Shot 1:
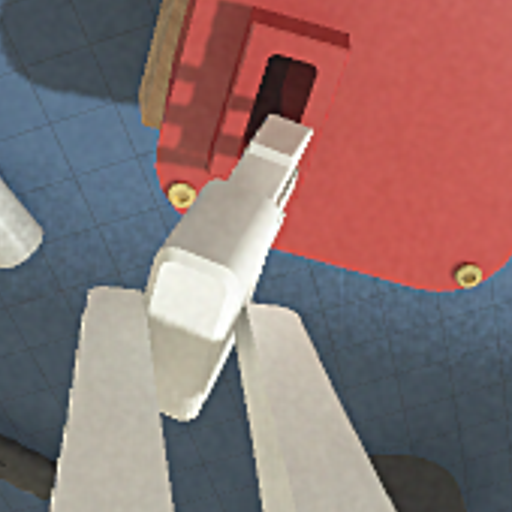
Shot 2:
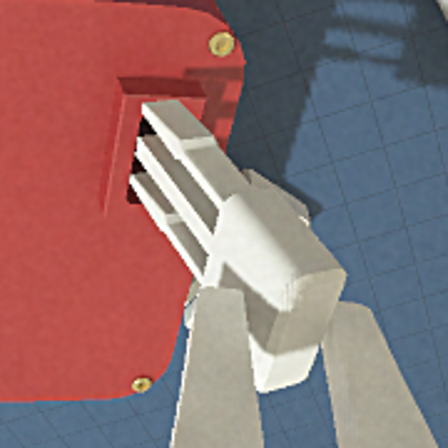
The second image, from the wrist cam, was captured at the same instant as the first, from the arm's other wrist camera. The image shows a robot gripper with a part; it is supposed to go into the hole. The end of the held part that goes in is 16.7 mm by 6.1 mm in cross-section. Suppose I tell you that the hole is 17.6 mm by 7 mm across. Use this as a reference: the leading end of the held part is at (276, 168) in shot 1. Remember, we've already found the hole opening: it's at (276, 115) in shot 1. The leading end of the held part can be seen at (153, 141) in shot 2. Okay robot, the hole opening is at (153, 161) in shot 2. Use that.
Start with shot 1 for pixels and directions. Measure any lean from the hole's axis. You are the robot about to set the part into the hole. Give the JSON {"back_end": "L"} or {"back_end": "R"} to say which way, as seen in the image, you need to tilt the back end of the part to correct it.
{"back_end": "R"}
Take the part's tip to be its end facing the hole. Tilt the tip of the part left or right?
Left
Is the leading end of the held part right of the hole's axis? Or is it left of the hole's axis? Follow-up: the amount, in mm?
left, 0.1 mm
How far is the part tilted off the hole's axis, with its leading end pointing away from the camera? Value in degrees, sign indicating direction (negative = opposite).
6
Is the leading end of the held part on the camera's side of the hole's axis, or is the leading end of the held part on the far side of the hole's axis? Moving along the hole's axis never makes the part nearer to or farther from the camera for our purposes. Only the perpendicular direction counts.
far side
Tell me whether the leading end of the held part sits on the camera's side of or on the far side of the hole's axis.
far side
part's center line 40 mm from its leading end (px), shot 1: (187, 322)
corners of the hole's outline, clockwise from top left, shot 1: (270, 51), (320, 66), (282, 174), (234, 161)
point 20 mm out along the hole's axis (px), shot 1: (277, 191)
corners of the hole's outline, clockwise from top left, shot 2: (141, 114), (184, 116), (164, 204), (124, 203)
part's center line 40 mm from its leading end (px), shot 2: (285, 315)
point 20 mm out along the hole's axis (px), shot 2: (179, 236)
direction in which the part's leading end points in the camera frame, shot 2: [-0.42, -0.70, 0.58]
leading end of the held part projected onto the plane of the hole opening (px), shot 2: (149, 129)
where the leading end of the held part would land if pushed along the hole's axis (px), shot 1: (276, 155)
